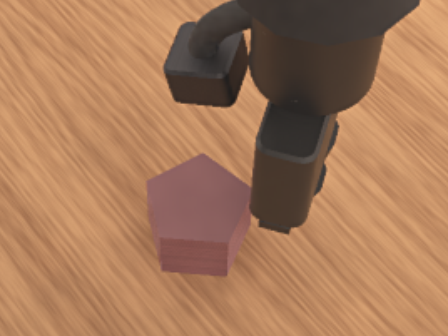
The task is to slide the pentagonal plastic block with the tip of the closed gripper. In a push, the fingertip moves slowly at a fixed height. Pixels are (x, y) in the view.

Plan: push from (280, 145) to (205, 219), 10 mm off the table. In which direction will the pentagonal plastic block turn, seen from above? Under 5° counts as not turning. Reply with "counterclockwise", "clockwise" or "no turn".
no turn
